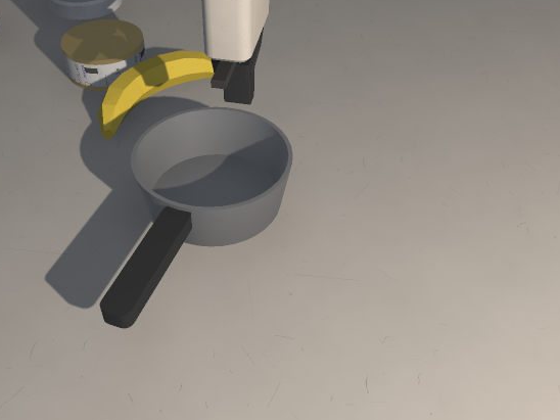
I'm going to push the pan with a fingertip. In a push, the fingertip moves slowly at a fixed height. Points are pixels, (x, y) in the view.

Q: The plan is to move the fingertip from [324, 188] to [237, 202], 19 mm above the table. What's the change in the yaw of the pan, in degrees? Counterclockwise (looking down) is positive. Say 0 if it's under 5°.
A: -10
